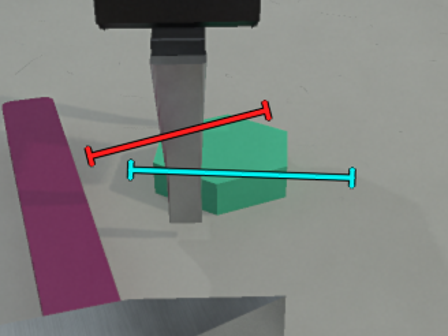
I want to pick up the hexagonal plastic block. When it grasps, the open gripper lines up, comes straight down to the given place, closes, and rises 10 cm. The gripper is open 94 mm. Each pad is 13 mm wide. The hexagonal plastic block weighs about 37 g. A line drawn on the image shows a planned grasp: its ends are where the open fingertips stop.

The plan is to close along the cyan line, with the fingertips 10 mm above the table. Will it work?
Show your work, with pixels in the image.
Open fingertips: (130, 169) and (352, 177)
Way in: clear.
The fingers overlap it by 5 mm from their tips.
Width at the pads: 56 mm
Once gripped, the pads press on it head-on.
Weight: about 37 g
Center of mass: (222, 161), 15 mm horizontally from the middle of where it's gripped
The pads can hold that.
Answer: Yes
